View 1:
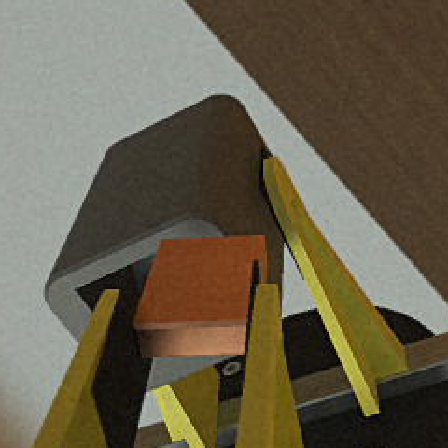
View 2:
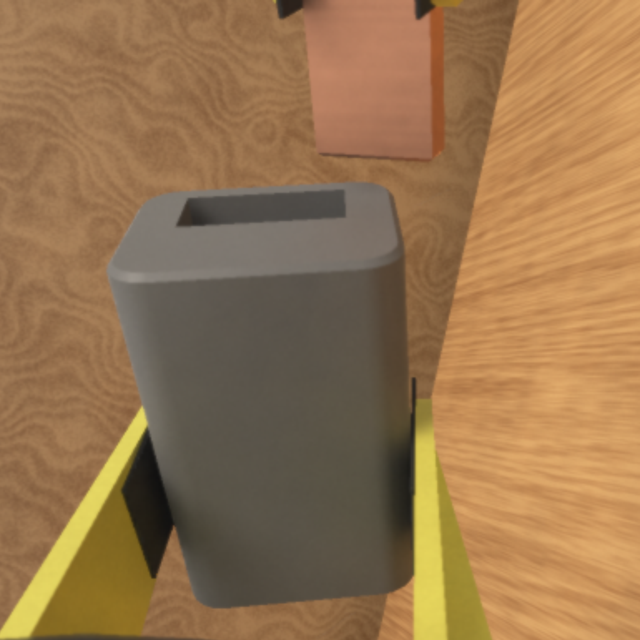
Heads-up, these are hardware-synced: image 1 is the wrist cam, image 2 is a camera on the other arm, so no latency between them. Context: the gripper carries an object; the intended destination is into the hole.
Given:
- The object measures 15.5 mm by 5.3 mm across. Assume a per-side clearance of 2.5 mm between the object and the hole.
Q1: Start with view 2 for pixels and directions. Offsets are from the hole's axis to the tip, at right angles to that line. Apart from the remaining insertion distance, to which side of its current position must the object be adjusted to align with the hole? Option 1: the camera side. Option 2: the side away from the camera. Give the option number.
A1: 1
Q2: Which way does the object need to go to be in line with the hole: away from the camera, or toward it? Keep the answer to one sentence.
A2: It needs to go toward the camera.
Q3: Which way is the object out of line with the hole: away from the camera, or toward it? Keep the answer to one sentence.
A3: It is out of line away from the camera.
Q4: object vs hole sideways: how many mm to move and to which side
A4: 15 mm, left
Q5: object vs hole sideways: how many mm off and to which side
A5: 15 mm, right
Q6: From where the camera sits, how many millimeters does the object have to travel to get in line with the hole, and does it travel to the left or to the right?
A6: 15 mm, to the left
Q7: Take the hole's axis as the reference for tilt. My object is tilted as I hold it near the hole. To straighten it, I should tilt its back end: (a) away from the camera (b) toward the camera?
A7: b
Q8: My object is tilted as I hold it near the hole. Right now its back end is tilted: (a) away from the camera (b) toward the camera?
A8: a
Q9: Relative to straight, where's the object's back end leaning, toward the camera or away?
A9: It's leaning away from the camera.
